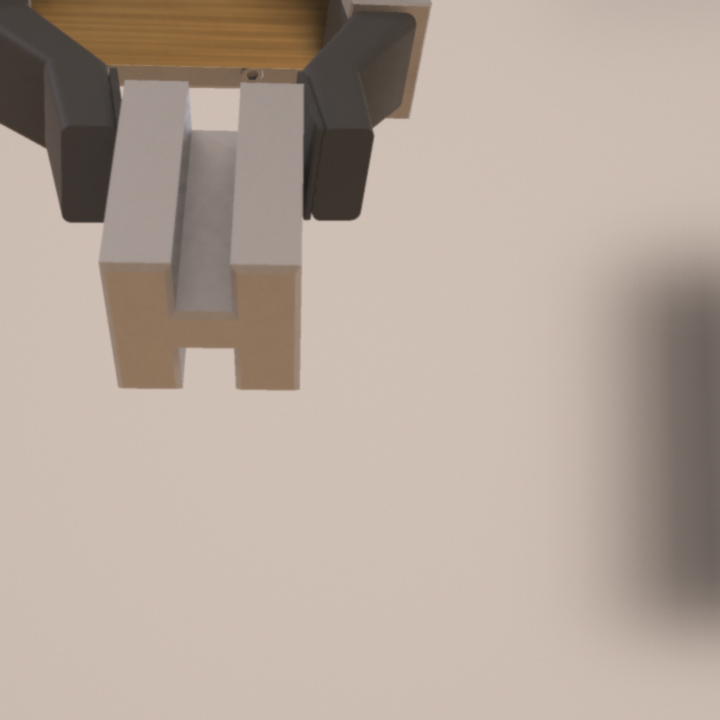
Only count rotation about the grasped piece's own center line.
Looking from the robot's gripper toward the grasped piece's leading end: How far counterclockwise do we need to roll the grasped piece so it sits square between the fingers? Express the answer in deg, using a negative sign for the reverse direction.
+7.5
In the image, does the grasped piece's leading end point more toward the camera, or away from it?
toward
